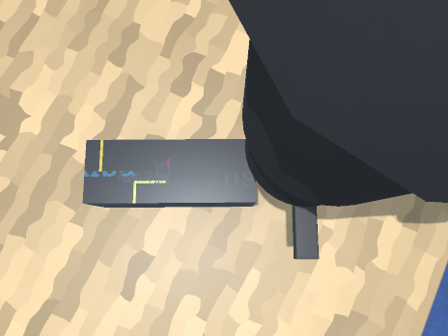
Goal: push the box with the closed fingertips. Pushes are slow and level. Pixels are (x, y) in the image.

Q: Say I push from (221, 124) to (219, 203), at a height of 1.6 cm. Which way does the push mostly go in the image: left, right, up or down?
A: down

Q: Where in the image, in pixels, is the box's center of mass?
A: (175, 175)

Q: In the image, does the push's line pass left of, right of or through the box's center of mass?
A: Right of it

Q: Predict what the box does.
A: It slides, and turns clockwise by about 40° (seen from above).
